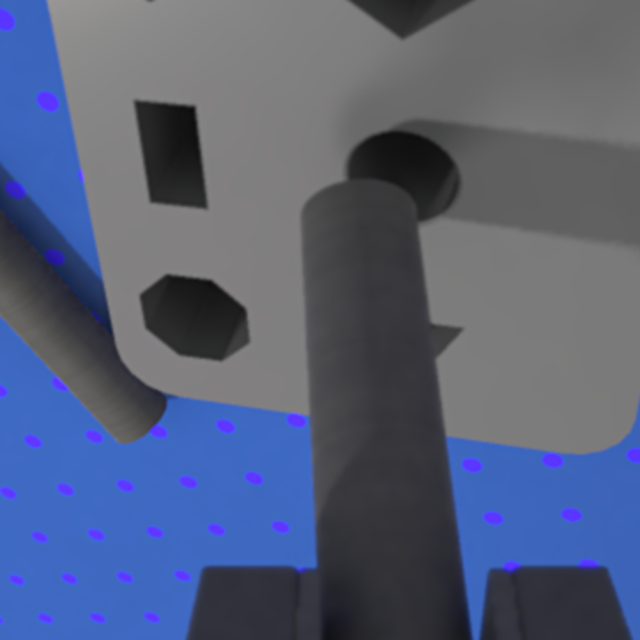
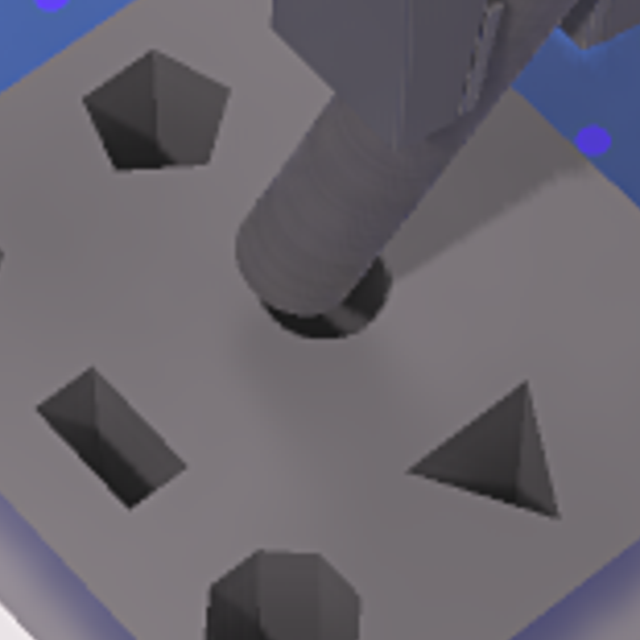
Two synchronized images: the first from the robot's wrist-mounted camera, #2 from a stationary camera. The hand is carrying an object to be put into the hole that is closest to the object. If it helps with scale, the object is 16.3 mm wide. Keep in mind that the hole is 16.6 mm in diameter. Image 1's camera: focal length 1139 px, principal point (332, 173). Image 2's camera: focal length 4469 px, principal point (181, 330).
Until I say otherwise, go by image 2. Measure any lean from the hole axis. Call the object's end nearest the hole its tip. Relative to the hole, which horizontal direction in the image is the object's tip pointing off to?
Left

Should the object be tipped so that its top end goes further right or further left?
left

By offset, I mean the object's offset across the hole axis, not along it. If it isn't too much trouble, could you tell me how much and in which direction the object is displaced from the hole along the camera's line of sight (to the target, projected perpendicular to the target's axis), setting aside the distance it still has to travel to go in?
2.6 mm toward the camera

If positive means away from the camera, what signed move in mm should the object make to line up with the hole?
+2.6 mm

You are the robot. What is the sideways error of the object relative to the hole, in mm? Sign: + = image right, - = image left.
-3.7 mm

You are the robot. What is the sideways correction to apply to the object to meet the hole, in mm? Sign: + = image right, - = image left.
+3.7 mm

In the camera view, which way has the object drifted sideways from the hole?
To the left
